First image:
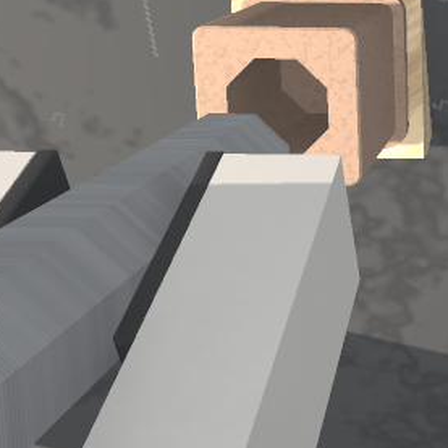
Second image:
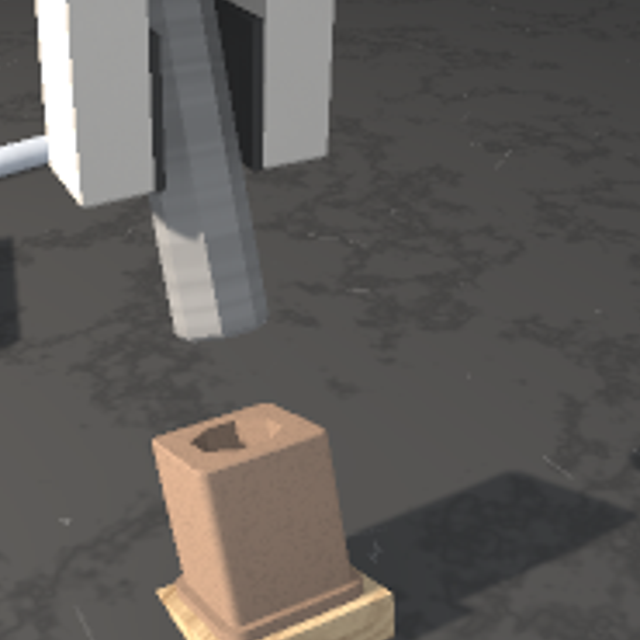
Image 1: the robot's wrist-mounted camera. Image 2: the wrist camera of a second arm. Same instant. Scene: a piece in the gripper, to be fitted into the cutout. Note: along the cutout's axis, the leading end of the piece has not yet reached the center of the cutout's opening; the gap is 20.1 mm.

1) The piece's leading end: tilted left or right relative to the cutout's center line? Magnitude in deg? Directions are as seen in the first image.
Left, 1°

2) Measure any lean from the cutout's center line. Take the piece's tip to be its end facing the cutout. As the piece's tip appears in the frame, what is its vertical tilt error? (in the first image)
Tip tilted down

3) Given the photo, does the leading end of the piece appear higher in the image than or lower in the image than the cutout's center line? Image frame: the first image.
Lower

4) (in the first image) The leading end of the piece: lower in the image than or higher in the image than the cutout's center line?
Lower
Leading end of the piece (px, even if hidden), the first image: (236, 166)
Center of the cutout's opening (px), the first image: (277, 107)
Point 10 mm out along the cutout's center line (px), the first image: (258, 123)
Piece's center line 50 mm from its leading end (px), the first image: (59, 299)
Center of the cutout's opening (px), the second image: (236, 434)
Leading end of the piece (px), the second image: (223, 330)
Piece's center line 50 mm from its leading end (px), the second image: (170, 41)
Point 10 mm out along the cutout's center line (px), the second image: (225, 382)
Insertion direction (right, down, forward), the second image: [0.15, 0.94, 0.30]
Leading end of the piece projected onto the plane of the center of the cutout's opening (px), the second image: (244, 439)
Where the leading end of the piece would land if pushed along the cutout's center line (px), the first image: (278, 130)

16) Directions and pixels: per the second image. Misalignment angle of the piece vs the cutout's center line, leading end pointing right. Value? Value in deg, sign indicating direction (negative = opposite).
0
